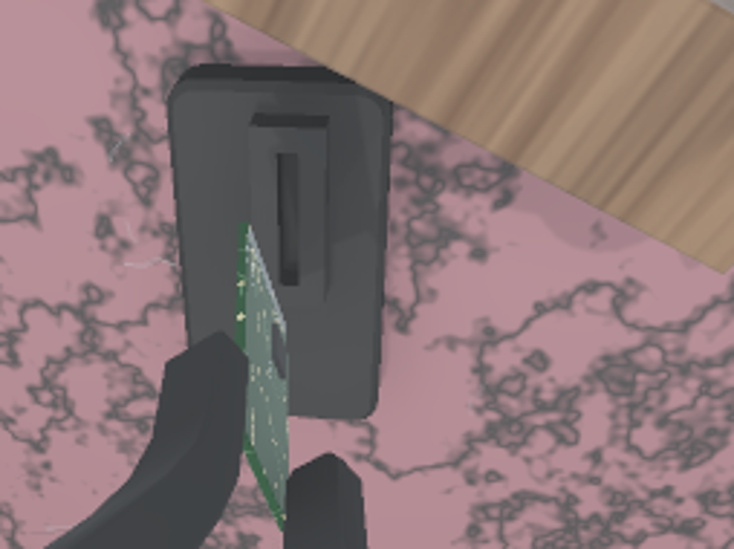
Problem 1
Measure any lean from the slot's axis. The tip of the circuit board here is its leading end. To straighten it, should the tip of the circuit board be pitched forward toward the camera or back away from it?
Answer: The tip should be pitched back away from the camera.
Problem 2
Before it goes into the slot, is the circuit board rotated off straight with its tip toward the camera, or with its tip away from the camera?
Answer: It's rotated with its tip toward the camera.
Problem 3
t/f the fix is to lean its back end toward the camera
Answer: true
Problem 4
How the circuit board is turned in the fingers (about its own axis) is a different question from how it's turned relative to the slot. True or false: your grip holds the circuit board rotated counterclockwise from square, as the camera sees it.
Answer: False
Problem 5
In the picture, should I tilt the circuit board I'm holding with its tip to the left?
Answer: No
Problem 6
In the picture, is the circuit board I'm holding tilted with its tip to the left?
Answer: Yes
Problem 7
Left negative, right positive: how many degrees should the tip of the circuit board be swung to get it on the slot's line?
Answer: 11°
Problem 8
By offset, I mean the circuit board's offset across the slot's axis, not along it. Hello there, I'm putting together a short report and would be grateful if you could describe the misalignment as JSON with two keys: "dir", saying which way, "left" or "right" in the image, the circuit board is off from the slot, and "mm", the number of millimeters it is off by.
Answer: {"dir": "left", "mm": 2}
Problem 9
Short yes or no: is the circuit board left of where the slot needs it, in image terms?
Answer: Yes
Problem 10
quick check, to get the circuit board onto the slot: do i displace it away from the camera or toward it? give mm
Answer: toward the camera, 4 mm
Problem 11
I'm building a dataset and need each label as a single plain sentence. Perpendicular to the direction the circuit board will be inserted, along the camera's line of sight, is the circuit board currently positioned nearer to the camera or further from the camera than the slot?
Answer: It is positioned further from the camera.
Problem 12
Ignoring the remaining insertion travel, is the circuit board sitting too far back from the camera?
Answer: Yes.
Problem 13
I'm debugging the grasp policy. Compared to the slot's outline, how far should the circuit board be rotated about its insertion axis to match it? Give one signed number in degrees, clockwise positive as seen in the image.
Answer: 13°
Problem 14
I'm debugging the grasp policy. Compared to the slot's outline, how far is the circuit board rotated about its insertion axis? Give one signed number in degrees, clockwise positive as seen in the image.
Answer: -13°
